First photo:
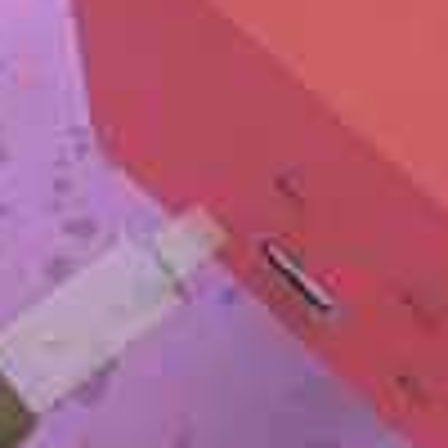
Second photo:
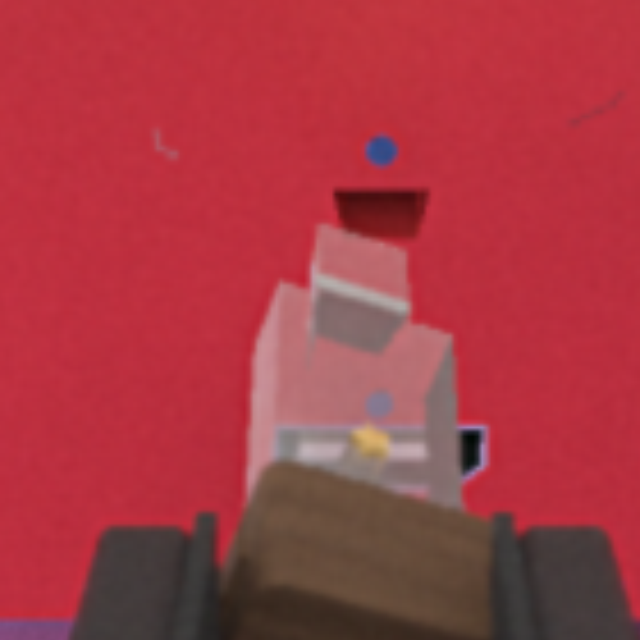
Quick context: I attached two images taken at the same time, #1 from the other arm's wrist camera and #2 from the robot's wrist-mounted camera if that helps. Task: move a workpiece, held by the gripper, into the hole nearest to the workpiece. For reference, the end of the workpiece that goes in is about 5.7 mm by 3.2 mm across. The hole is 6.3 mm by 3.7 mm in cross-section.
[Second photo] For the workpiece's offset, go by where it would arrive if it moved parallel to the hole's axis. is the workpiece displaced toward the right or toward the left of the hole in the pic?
toward the left
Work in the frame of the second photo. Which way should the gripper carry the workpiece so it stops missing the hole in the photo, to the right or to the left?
It should carry it to the right.
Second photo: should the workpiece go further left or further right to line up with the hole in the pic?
further right
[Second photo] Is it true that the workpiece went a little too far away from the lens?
No
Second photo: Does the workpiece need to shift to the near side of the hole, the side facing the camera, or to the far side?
far
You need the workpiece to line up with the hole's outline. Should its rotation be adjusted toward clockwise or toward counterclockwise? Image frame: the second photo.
It should be adjusted toward counterclockwise.
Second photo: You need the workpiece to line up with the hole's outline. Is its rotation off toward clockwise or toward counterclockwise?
It's off toward clockwise.
